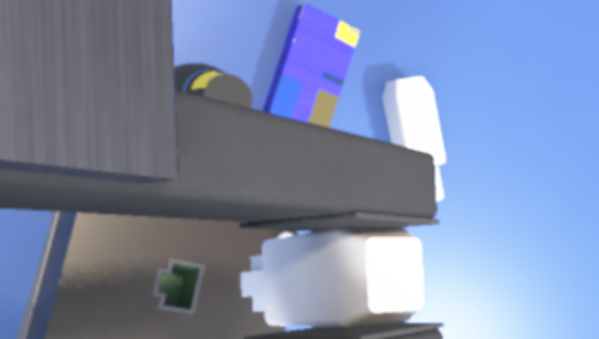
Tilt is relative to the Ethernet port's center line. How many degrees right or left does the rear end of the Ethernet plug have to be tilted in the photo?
3° left.
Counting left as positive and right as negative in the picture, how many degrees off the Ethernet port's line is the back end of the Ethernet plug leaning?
-3°
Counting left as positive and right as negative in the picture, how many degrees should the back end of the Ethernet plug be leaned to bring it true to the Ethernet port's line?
3°
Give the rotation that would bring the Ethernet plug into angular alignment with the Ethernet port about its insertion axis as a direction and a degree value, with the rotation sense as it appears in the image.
clockwise 14 deg
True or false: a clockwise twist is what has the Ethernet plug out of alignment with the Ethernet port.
False
